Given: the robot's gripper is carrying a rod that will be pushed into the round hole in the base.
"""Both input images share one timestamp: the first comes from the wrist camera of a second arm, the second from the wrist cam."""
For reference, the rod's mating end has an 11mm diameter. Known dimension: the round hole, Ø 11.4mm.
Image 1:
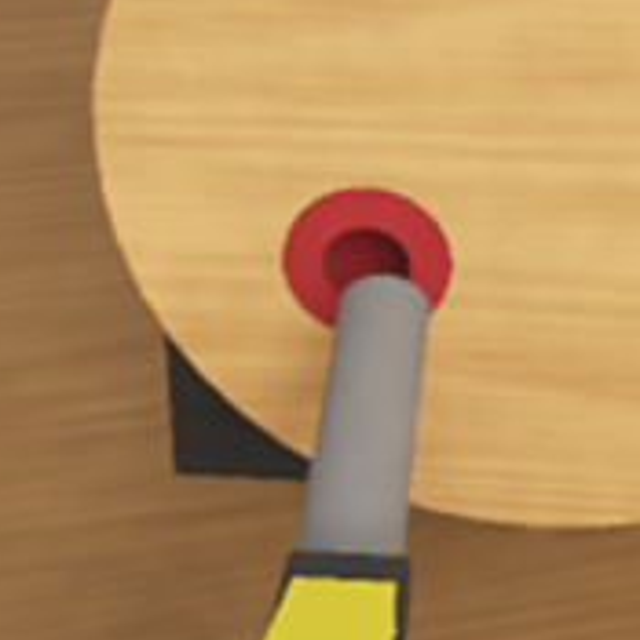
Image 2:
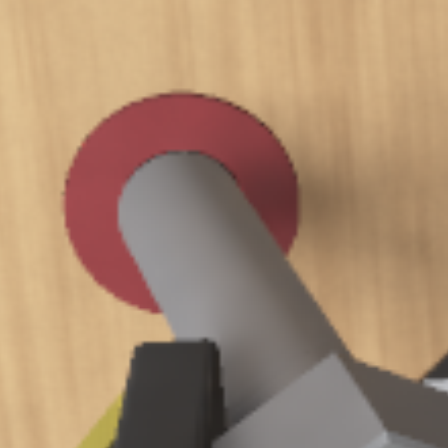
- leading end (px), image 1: [385, 309]
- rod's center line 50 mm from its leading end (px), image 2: [318, 443]
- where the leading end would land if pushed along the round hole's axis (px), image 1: [392, 266]
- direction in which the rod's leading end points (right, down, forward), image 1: [0.06, -0.55, 0.83]
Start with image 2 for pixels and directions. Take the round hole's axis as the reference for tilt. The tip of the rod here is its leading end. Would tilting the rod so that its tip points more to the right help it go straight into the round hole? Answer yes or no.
yes
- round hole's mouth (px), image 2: [182, 208]
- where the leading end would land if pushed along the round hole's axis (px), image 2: [178, 174]
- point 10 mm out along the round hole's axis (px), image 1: [357, 310]
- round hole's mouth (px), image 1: [366, 265]
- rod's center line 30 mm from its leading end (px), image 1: [355, 511]
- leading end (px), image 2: [179, 210]
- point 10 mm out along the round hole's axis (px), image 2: [184, 247]
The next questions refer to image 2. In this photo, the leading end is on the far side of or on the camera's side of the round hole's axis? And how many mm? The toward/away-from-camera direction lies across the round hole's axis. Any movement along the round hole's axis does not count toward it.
camera's side, 3 mm
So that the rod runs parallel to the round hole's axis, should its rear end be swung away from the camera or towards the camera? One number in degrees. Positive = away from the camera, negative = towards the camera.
0.4
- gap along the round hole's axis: 10 mm
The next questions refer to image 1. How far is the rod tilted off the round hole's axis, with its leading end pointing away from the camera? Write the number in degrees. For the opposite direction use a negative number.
-10.4
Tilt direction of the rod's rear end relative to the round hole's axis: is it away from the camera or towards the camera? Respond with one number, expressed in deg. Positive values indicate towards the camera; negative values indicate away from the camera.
-10.4
